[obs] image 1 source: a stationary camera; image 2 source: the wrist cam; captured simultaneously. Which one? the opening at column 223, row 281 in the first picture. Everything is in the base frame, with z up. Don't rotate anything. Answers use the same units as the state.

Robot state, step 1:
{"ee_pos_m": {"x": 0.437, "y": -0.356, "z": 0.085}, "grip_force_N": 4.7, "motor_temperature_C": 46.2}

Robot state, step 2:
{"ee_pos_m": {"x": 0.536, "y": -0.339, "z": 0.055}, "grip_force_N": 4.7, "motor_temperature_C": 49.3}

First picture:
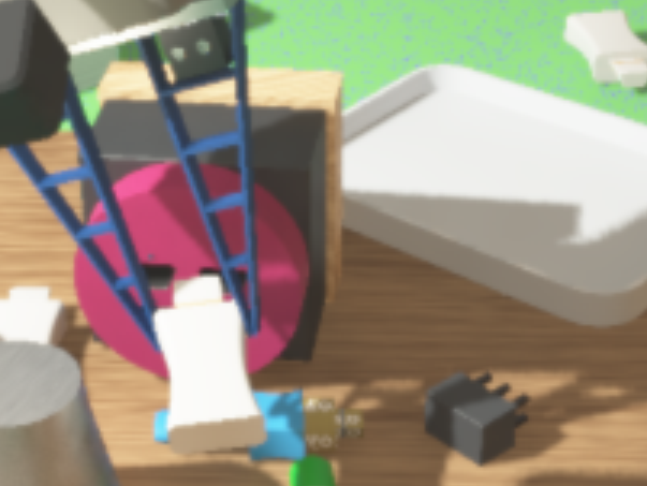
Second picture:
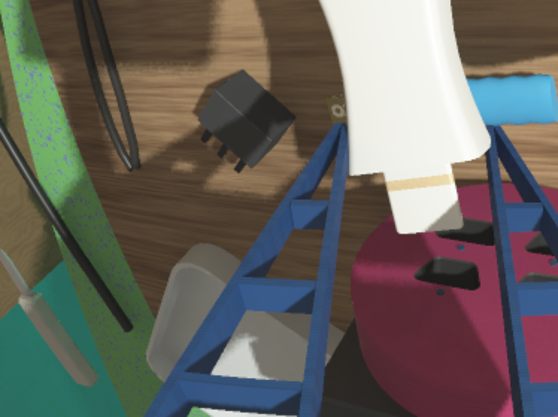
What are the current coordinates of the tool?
{"x": 0.536, "y": -0.339, "z": 0.055}

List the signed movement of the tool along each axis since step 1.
{"x": 0.099, "y": 0.017, "z": -0.030}
